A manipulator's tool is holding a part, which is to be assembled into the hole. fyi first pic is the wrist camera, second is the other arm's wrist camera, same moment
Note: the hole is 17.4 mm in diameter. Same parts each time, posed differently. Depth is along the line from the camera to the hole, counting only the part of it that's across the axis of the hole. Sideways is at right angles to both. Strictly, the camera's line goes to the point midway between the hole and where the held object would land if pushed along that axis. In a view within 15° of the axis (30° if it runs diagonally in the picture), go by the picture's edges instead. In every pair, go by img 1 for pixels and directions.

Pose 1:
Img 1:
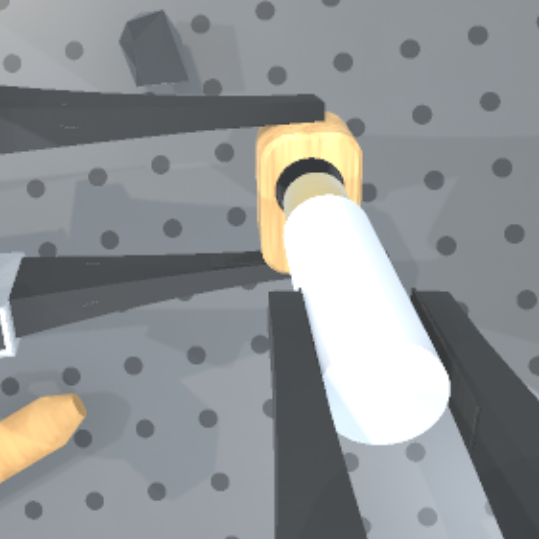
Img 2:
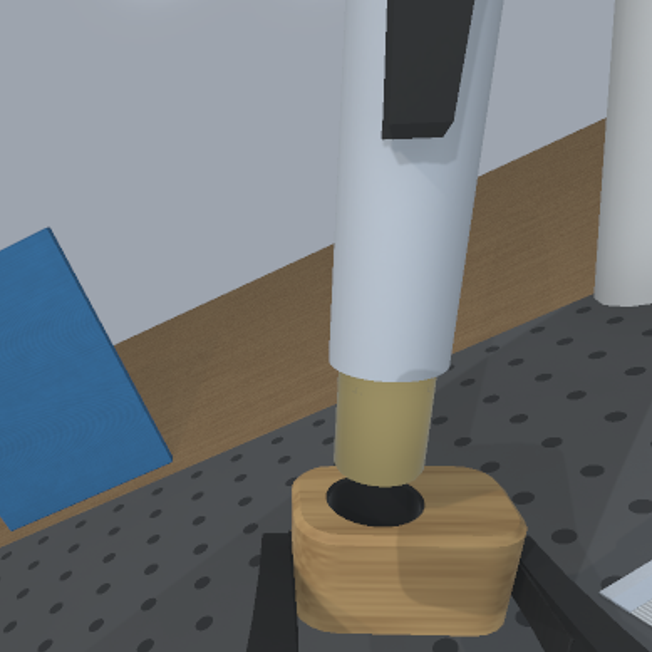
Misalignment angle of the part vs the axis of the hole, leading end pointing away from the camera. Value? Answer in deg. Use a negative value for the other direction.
0
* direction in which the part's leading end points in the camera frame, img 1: [0.07, -0.39, 0.92]

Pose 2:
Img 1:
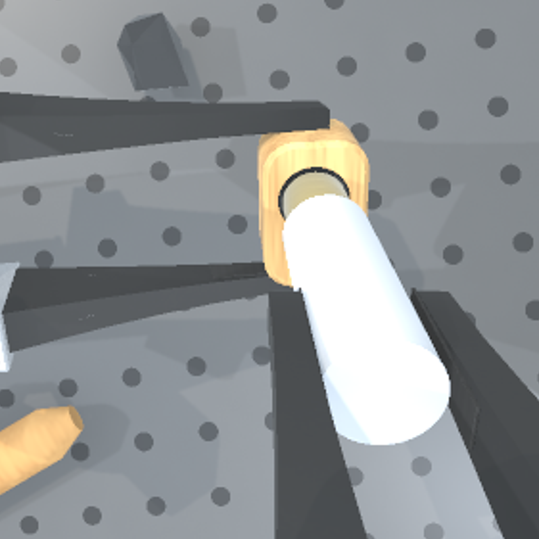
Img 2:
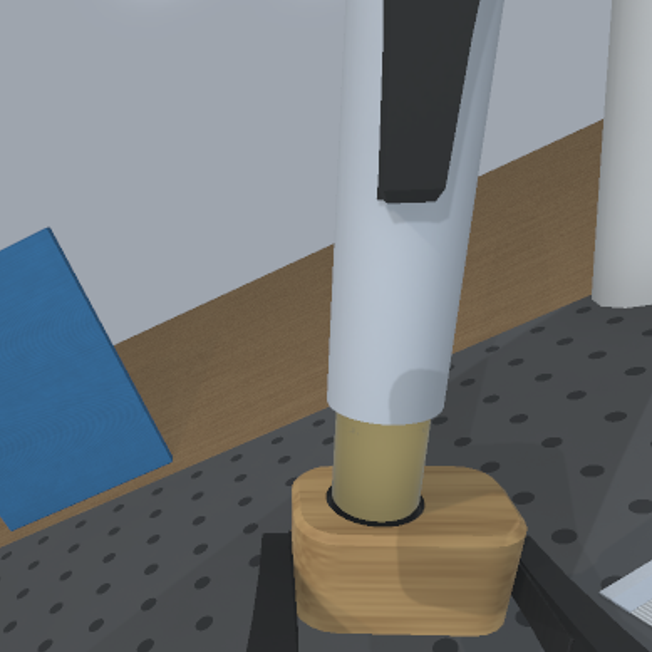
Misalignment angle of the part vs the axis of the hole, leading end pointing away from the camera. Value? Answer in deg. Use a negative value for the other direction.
0
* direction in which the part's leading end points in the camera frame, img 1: [0.07, -0.39, 0.92]

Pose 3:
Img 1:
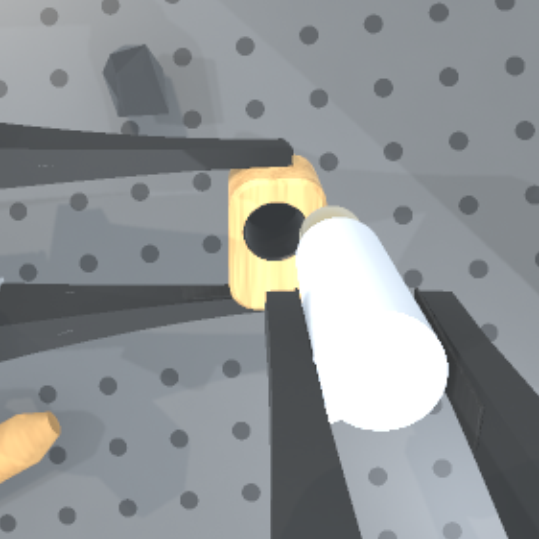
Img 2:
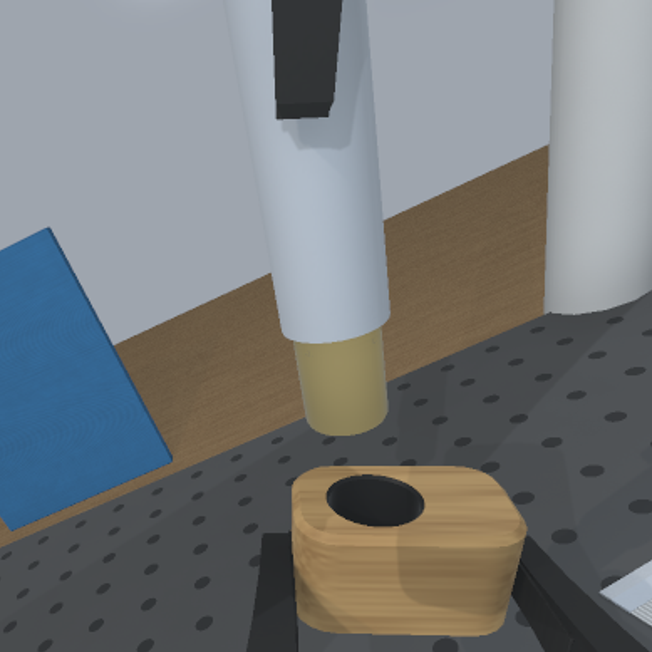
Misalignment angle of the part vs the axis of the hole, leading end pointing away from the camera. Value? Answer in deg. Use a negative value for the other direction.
11
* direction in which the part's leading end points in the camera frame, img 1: [0.14, -0.22, 0.96]

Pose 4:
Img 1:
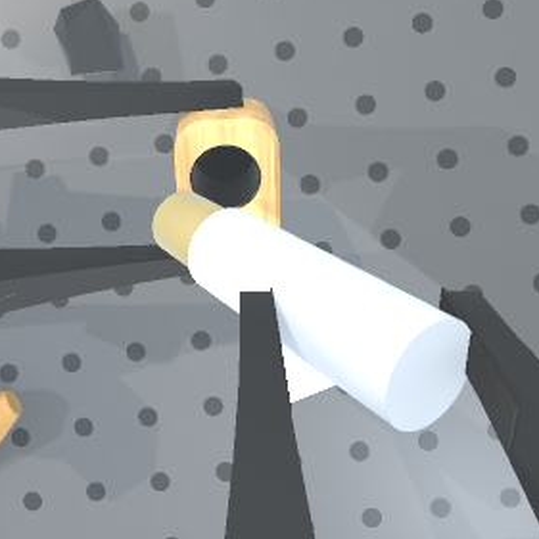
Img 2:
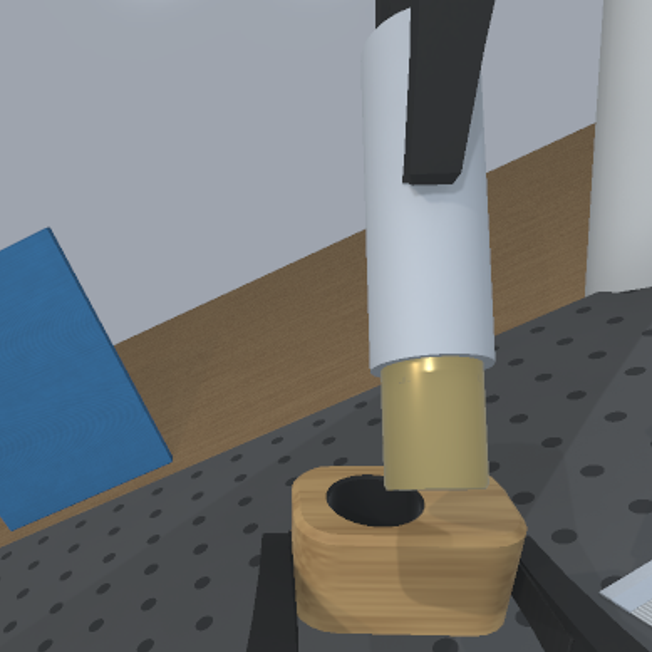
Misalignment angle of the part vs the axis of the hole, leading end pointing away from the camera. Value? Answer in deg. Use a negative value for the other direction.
4
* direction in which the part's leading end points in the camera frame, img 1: [-0.49, -0.29, 0.82]

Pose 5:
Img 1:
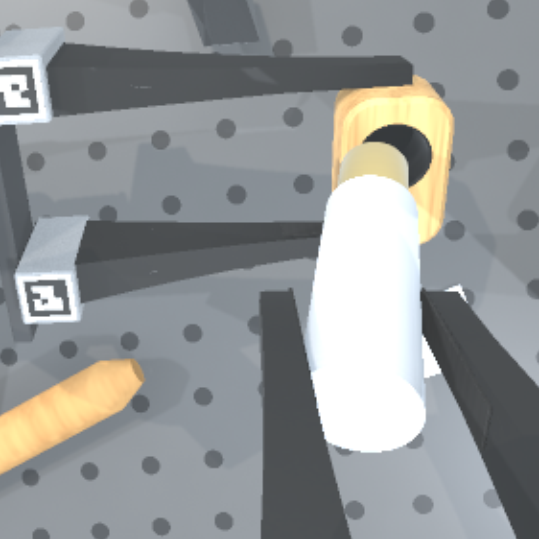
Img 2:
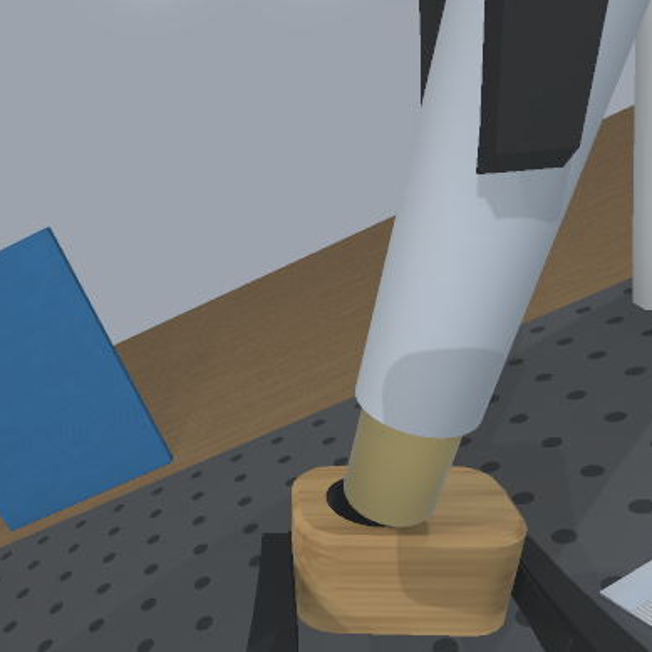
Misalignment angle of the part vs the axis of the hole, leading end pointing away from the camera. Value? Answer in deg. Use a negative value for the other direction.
-2
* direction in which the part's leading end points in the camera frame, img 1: [0.28, -0.53, 0.80]
